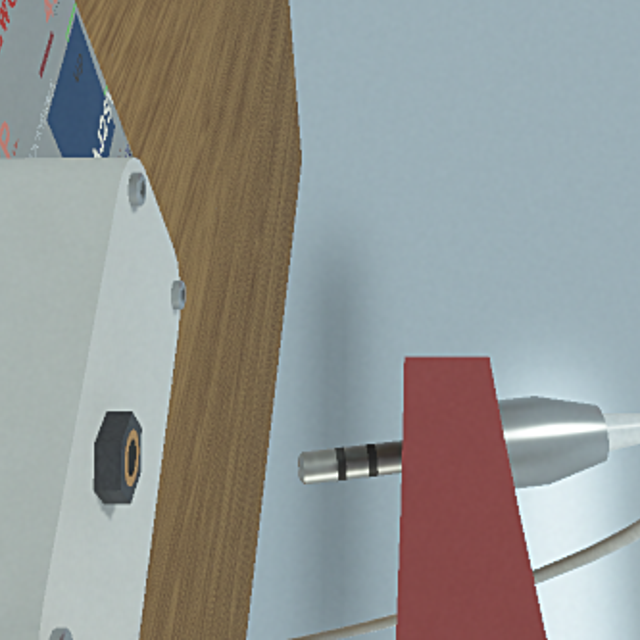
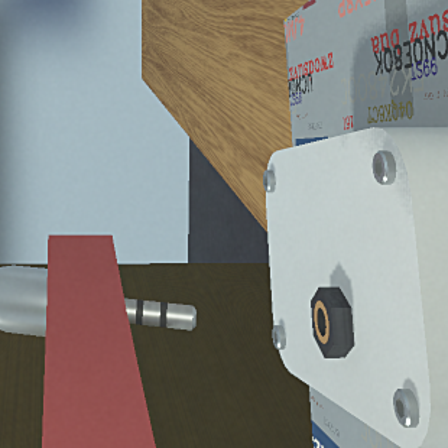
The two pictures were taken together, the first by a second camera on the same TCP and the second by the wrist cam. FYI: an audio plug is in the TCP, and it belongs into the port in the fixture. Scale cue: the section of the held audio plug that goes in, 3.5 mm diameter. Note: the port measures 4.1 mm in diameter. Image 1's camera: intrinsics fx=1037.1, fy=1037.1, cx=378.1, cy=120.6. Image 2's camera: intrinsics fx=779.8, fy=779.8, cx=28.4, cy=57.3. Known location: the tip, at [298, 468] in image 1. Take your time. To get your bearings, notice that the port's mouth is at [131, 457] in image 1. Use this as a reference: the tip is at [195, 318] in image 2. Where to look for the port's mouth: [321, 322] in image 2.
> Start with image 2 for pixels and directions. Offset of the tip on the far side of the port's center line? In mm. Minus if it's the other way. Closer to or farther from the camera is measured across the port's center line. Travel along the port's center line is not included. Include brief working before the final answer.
Image 2: tip at [195, 318], port at [321, 322]
Image 1: tip at [298, 468], port at [131, 457]
Let g be the gap along the axis, d the offset away from image 2's camera, and s the offset downward in image 2
s ≈ -0.6 mm
In image 2 it looks 17.5 mm out along the axis: 0.95 g + 0.31 d = 17.5
In image 1 it looks 1.3 mm across the axis (down is positive): -0.98 d - 0.18 s = 1.3
Solving: g = 18.8 mm, d = -1.2 mm
=> -1.2
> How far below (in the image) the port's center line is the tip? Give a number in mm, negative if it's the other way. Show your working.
Tip at [195, 318], port at [321, 322]
Gap along the axis ≈ 18.8 mm
Pushed straight in, it lands at [323, 317]
Its miss has a component of 4.2 px up in the image
Scale that way ≈ 7.18 px/mm
Offset = 4.2 / 7.18 = 0.6 mm
=> -0.6
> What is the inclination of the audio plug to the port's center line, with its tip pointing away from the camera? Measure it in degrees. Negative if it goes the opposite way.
-8
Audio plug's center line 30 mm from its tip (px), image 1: [557, 438]
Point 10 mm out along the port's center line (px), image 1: [220, 457]
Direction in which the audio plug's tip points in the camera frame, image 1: [-0.99, 0.07, -0.14]
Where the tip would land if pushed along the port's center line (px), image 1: [131, 469]
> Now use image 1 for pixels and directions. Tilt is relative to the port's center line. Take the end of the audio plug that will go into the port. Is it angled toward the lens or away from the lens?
Toward the lens
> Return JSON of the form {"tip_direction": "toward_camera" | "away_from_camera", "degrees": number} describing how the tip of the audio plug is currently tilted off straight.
{"tip_direction": "toward_camera", "degrees": 7}
